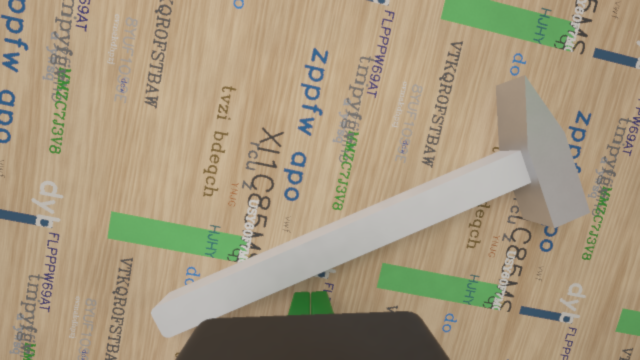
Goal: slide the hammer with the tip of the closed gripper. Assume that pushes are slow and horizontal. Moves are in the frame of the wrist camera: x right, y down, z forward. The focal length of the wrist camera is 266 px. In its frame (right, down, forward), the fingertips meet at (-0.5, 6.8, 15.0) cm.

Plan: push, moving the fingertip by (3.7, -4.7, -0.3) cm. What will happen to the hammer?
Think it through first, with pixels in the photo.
The push goes from (310, 300) to (376, 218).
In the photo, it goes mostly up.
The center of mass is at (507, 175).
The push's line passes left of the center of mass.
Pushing up, left of the center of mass, turns it clockwise.
Answer: It slides, and turns clockwise by about 10° (seen from above).

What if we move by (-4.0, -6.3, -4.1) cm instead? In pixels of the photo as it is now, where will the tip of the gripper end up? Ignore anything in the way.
(208, 192)

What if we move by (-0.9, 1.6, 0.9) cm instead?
(296, 320)

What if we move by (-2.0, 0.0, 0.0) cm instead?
(274, 300)

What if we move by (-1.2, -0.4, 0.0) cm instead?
(288, 292)
